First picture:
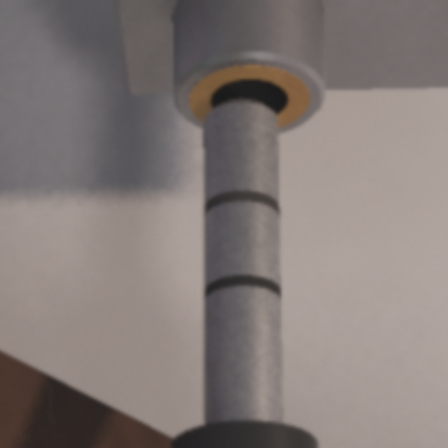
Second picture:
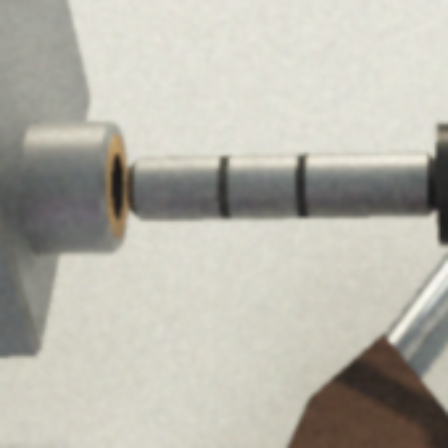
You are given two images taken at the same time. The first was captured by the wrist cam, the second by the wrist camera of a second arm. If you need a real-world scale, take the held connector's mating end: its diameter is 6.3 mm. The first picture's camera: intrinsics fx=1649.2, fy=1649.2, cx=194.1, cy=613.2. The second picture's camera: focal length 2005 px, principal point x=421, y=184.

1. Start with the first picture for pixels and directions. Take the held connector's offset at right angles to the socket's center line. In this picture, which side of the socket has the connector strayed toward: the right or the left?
It has strayed toward the left.
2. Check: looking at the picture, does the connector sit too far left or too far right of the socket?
Too far left
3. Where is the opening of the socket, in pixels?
x=249, y=100
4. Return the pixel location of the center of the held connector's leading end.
x=240, y=112
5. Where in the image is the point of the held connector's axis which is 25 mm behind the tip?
x=243, y=388
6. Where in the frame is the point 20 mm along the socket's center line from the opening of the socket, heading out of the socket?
x=251, y=317
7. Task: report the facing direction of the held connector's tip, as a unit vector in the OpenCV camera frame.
[0.00, -0.97, 0.25]
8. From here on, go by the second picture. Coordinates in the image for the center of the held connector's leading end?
x=130, y=189
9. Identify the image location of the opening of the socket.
x=117, y=187
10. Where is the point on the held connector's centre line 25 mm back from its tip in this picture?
x=386, y=185
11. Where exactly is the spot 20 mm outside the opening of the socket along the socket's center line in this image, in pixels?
x=320, y=183
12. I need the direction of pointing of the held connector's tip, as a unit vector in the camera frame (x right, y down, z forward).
[-1.00, 0.02, 0.05]
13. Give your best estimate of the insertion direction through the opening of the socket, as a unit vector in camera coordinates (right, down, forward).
[-1.00, 0.02, 0.05]
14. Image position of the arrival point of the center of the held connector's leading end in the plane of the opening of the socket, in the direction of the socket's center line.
x=115, y=189
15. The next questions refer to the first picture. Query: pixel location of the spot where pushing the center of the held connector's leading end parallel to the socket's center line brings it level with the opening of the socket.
x=240, y=97
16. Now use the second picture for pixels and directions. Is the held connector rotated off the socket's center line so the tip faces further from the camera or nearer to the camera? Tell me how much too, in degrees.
0°
